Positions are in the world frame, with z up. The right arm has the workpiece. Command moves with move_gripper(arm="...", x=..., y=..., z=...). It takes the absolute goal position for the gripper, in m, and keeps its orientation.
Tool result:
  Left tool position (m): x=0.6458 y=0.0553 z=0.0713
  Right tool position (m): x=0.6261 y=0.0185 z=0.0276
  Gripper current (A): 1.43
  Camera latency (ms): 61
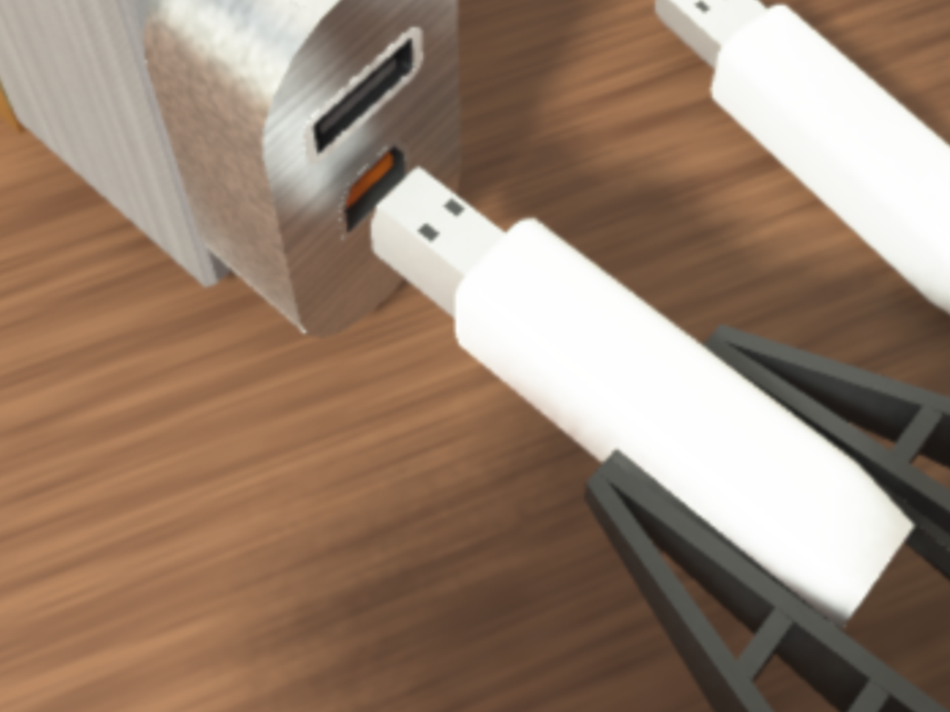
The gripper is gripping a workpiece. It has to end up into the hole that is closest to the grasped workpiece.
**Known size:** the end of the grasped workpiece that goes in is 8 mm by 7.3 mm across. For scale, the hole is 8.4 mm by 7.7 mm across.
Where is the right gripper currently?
x=0.6261 y=0.0185 z=0.0276
